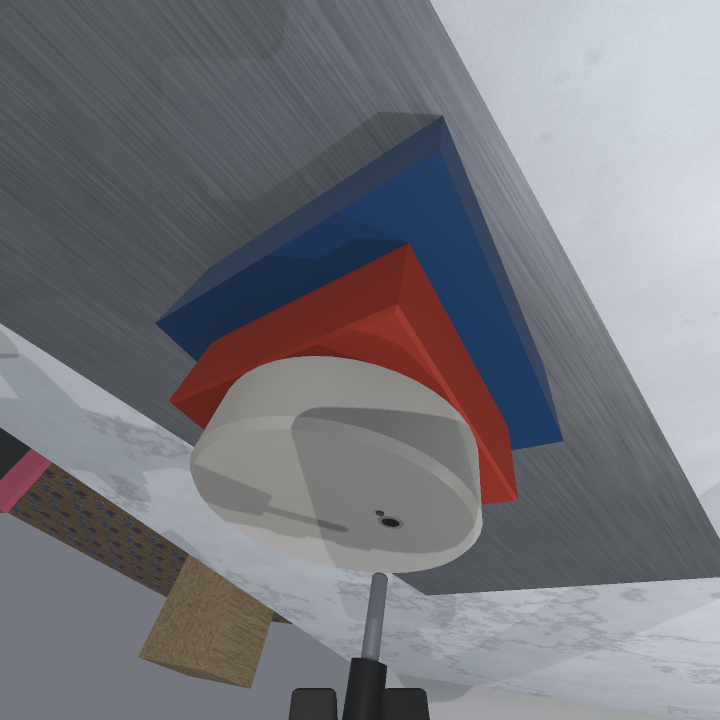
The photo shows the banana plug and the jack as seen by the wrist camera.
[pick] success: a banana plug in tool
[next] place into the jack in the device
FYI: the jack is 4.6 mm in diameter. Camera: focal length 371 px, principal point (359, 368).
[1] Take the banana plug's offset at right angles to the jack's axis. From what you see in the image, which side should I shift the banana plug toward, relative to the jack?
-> The right
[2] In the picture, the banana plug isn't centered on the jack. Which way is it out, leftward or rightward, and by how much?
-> Leftward, 0.8 mm
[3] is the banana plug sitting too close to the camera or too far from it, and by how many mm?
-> too far from the camera, 11.5 mm
